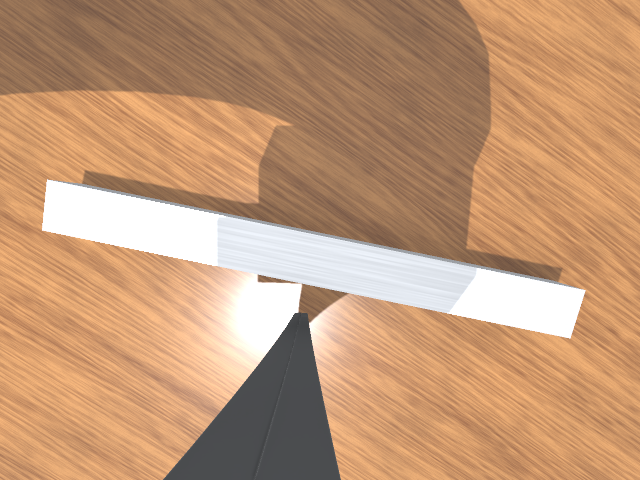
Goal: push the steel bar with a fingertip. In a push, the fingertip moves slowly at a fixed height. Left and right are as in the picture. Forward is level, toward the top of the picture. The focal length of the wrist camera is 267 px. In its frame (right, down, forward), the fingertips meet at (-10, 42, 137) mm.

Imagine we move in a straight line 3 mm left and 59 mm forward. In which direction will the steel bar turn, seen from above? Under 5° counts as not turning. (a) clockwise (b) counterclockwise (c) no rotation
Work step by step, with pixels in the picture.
The push goes from (301, 320) to (294, 204).
In the picture, it goes mostly up.
The center of mass is at (313, 257).
The push's line passes left of the center of mass.
Pushing up, left of the center of mass, turns it clockwise.
Answer: a

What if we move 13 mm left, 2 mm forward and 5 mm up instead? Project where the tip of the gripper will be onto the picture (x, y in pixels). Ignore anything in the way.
(274, 320)

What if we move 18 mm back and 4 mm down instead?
(302, 350)
